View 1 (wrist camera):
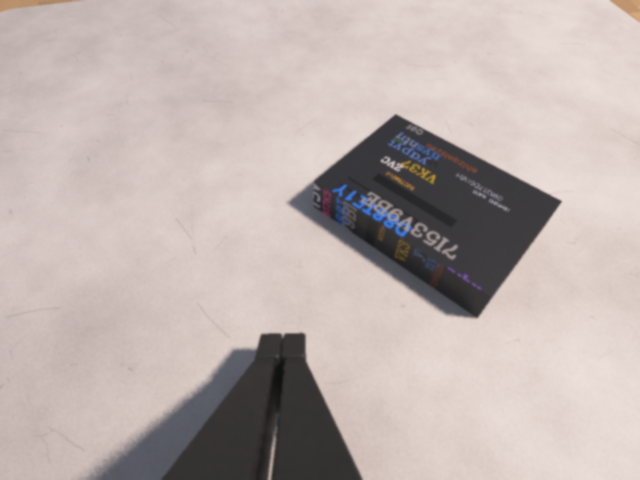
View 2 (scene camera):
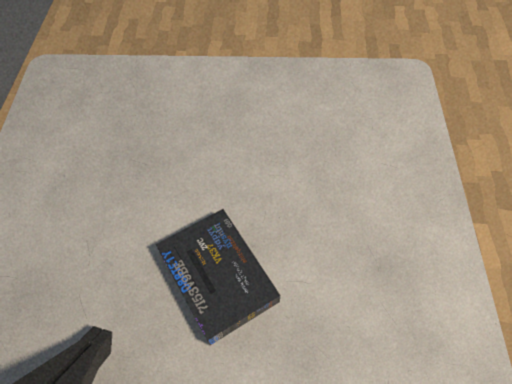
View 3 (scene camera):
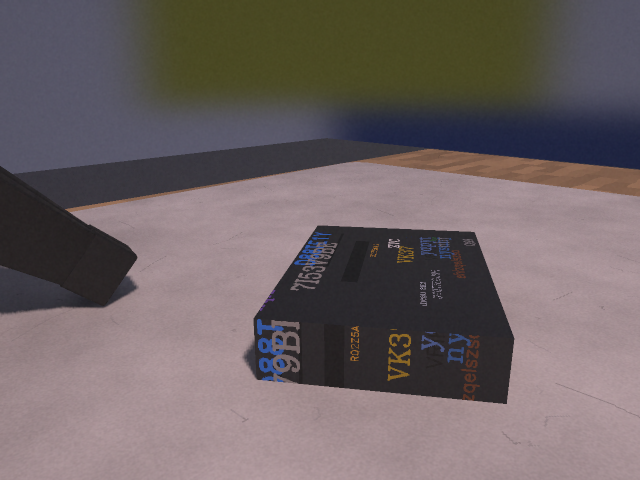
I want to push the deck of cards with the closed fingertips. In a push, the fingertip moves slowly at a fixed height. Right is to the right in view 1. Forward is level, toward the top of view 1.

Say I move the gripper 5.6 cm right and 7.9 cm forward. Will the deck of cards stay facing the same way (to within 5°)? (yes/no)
no
